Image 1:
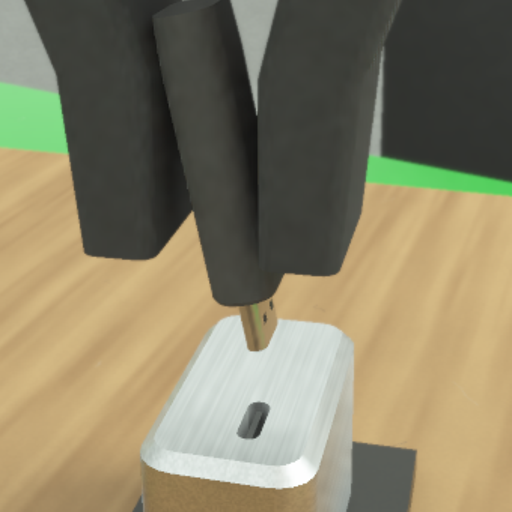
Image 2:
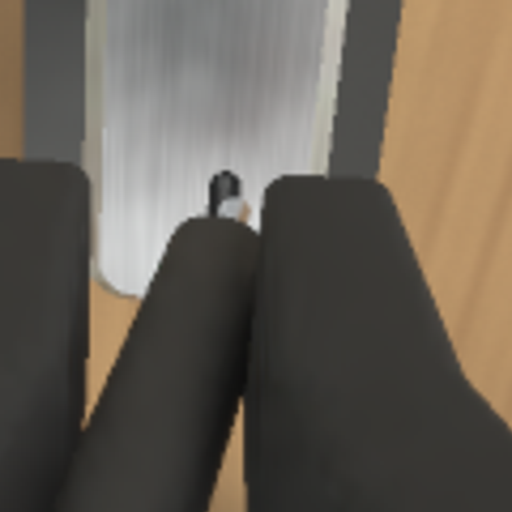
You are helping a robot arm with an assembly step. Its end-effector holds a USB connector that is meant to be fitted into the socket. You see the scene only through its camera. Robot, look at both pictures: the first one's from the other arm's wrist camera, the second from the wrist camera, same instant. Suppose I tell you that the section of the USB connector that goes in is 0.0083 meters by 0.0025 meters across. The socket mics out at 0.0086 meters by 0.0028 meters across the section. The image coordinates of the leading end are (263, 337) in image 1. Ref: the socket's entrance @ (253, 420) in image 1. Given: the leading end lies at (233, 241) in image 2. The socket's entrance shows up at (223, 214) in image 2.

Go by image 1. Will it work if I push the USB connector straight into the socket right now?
Not yet. Tilt the USB connector's rear end 11 degrees right and 2 degrees closer to the camera, pivoting on its leading end. Move the USB connector 1.3 mm left and 2.8 mm closer to the camera. Then guide it straight in.

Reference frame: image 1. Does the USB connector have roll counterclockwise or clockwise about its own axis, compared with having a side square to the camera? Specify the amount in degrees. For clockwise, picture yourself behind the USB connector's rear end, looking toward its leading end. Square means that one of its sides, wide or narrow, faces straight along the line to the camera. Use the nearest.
clockwise, 18 degrees

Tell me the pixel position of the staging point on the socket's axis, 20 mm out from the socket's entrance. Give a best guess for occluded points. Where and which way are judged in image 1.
(251, 268)

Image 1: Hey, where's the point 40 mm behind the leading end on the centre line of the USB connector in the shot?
(192, 11)

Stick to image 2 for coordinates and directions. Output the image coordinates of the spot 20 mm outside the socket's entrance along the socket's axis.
(223, 345)

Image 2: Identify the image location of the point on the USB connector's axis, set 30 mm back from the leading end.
(145, 478)

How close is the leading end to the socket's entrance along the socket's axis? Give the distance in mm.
9.7 mm

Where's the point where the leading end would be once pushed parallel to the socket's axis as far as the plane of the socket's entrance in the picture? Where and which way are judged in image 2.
(232, 184)

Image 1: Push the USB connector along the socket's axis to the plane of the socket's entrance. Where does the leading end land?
(264, 407)
